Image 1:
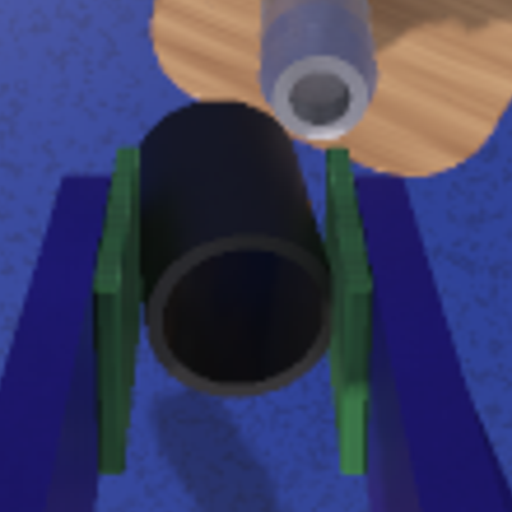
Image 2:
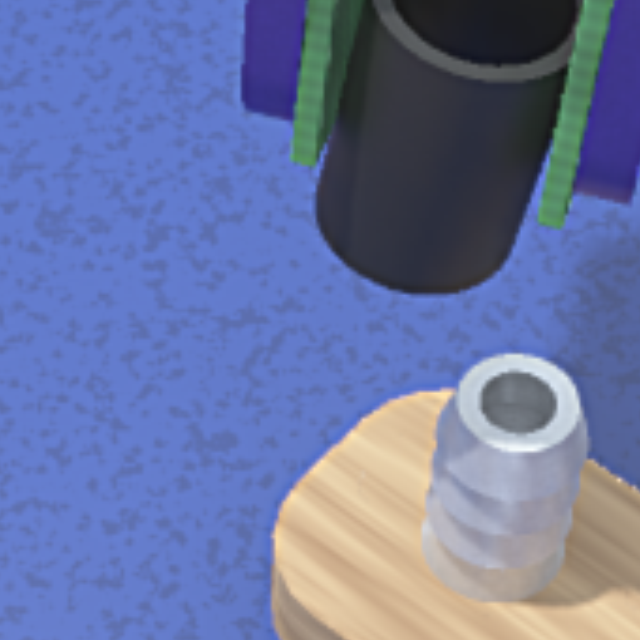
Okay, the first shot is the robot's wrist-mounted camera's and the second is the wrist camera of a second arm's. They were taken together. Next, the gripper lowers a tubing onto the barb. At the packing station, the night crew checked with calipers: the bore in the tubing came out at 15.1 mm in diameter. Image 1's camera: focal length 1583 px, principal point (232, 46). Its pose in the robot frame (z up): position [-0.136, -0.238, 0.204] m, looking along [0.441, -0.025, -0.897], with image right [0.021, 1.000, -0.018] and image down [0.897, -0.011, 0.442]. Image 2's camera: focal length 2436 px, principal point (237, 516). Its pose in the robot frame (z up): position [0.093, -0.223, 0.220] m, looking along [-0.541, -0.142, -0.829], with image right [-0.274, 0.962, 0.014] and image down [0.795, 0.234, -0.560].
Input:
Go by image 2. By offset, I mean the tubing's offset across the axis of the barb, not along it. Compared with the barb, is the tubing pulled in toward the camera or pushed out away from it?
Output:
Pushed out

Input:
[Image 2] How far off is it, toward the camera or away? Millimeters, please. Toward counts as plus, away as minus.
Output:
-3.2 mm

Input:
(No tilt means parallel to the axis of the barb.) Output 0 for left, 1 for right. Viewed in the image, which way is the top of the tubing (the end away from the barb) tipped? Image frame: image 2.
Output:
1
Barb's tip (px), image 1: (320, 98)
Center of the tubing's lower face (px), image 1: (215, 172)
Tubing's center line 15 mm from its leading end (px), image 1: (229, 247)
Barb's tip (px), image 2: (518, 402)
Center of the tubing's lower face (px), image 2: (415, 216)
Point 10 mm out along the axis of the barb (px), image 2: (530, 336)
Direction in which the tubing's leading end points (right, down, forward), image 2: [-0.14, 0.54, 0.83]
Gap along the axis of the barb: 0.0203 m
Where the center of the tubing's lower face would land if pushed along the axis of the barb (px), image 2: (399, 358)
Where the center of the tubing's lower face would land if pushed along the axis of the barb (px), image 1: (219, 85)

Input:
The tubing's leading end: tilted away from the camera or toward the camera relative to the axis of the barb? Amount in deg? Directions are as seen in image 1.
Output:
1° away

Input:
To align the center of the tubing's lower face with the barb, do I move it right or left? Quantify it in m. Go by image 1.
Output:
0.0120 m right

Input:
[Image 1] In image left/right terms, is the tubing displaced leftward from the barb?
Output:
Yes
